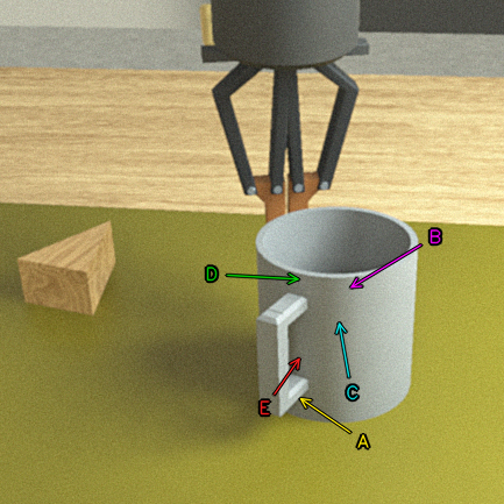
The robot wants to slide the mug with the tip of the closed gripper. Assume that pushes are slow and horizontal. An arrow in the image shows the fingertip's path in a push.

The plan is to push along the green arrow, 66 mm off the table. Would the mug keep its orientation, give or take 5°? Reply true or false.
true
